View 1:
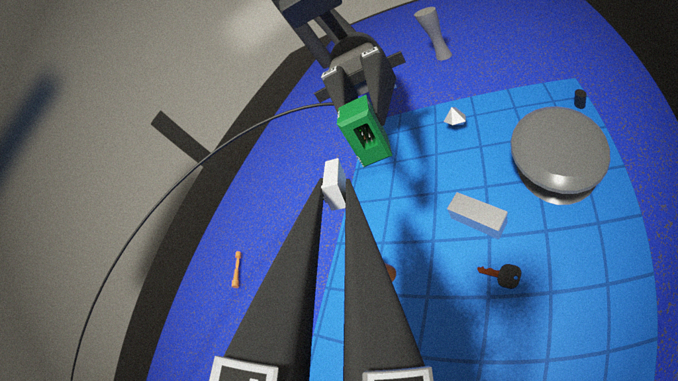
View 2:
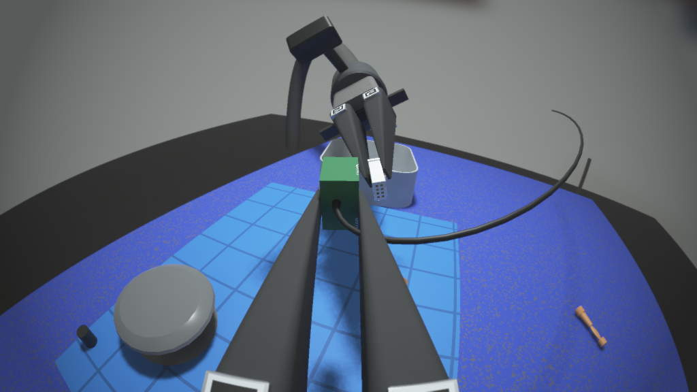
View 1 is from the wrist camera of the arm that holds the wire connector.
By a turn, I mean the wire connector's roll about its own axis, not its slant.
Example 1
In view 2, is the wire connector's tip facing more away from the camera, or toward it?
toward
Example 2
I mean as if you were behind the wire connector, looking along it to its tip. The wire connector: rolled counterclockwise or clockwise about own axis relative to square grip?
counterclockwise
